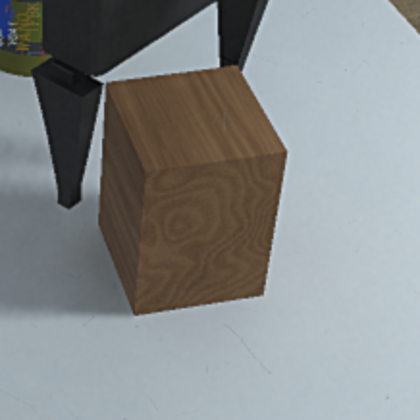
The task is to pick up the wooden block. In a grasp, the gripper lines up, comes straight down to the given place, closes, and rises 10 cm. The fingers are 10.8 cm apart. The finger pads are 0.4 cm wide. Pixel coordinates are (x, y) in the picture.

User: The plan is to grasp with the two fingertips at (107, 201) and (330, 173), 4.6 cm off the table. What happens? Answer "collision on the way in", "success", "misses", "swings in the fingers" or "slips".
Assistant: success
